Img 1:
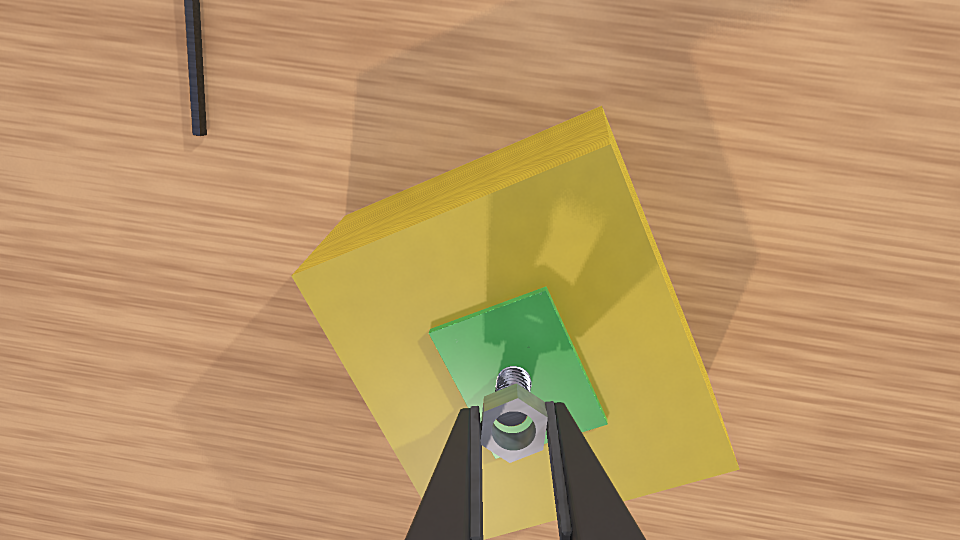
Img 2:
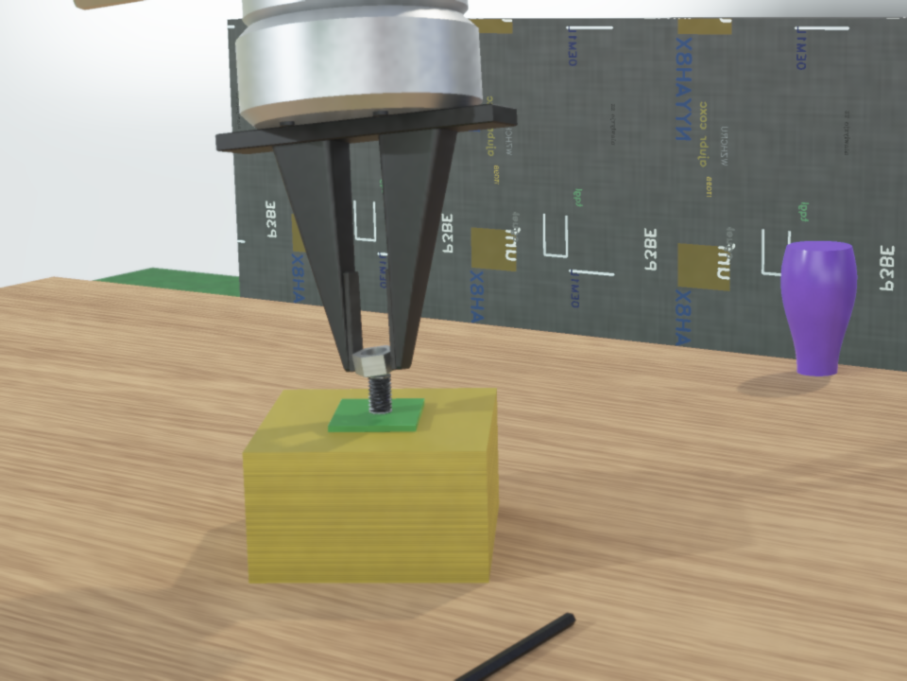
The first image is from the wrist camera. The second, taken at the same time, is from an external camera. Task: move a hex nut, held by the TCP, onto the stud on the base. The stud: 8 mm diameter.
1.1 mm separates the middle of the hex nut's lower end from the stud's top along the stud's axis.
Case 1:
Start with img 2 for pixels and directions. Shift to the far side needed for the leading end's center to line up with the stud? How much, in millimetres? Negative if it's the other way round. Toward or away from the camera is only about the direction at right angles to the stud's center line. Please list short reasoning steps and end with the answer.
Img 2: leading end at [377, 371], stud at [379, 374]
Img 1: leading end at [512, 414], stud at [510, 411]
Let g be the gap along the axis, d the offset away from img 2's camera, and s the offset to the right in img 2
s ≈ -0.6 mm
In img 2 it looks 1.1 mm out along the axis: 0.97 g + 0.22 d = 1.1
In img 1 it looks 0.6 mm across the axis (right is positive): 0.59 d - 0.8 s = 0.6
Solving: g = 1.1 mm, d = 0.2 mm
So: -0.2
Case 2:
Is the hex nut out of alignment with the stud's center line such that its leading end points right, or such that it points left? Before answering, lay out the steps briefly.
Leading end at [377, 371]
10 mm back along its center line: [372, 342]
If it were straight, that would be at [376, 341]
The difference has a component of 4.2 px left
At about 3.04 px/mm, that's 4.2 / 3.04 = 1.4 mm
Its tail end leans asin(1.4 / 10) = 8° that way, so its leading end points right
So: right
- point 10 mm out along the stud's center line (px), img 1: [506, 440]
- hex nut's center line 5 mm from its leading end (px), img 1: [513, 426]
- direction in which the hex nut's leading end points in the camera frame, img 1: [0.01, -0.30, 0.95]
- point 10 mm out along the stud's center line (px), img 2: [378, 344]
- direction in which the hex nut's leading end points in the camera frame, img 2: [0.16, 0.96, 0.24]
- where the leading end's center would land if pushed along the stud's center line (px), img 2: [377, 374]
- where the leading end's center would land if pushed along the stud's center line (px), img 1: [512, 411]
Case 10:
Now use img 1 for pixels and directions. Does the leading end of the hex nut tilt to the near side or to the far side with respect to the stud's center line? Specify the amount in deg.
6° to the far side
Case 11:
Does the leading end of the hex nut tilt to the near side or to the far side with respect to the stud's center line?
far side
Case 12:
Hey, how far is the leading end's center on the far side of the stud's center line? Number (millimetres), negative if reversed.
-0.2
